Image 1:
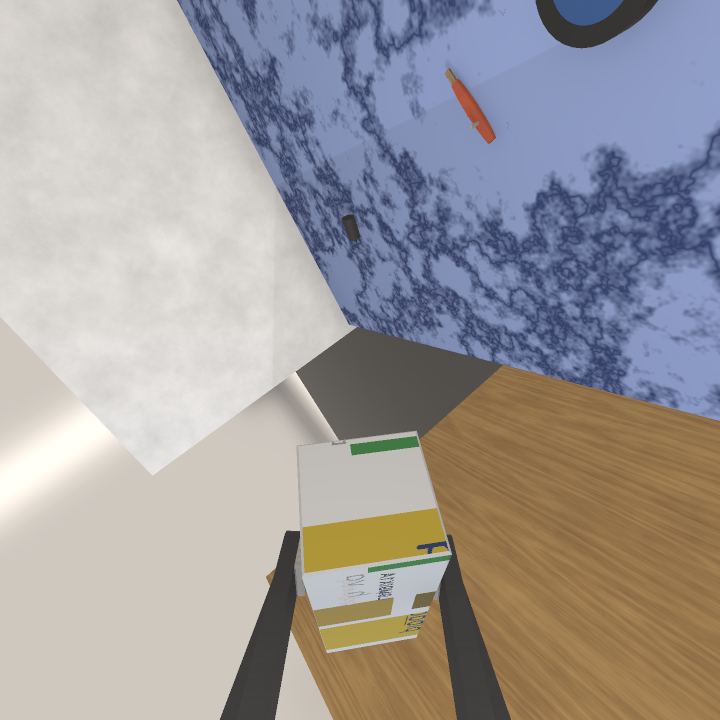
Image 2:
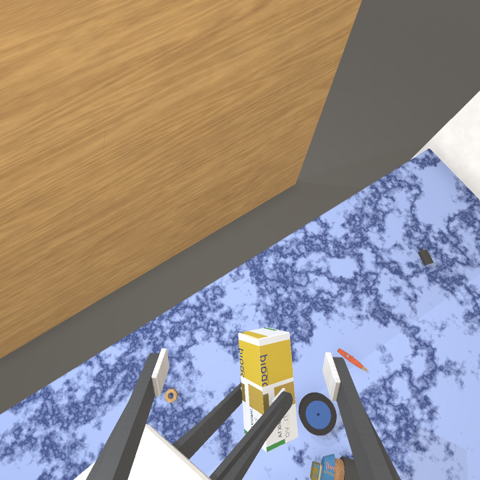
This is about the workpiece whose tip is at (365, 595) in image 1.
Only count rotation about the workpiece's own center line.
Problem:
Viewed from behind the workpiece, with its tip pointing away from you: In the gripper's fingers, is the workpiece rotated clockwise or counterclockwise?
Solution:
counterclockwise
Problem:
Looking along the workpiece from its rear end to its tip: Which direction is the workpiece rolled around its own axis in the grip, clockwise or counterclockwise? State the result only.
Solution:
counterclockwise
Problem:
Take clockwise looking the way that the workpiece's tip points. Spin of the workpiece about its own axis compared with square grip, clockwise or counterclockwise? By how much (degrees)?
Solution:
counterclockwise, 10°
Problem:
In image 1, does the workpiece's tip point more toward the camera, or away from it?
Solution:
away
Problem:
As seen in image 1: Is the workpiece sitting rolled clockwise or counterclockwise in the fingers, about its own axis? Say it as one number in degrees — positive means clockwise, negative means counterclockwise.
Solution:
-10
